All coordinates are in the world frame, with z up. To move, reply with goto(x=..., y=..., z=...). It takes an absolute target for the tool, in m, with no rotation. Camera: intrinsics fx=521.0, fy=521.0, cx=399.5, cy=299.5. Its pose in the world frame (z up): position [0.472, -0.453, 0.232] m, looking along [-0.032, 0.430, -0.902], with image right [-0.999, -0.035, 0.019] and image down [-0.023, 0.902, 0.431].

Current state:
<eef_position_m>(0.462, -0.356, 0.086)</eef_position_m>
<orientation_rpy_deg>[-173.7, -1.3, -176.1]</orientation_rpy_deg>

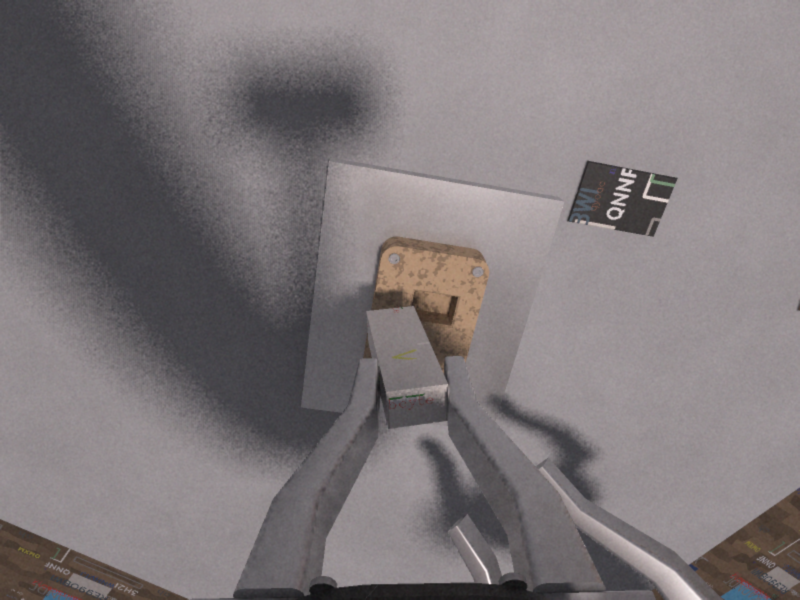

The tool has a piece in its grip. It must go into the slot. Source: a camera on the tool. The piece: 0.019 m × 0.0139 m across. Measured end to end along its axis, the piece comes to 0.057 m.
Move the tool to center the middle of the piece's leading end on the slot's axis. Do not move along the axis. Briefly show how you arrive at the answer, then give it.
Now at (0.462, -0.356, 0.086)
Move by (-0.020, 0.005, 0.000)
x: 0.462 - 0.020 = 0.442
y: -0.356 + 0.005 = -0.351
z: 0.086 + 0.000 = 0.086
Answer: goto(x=0.442, y=-0.351, z=0.086)
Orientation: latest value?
[-173.7, -1.3, -176.1]
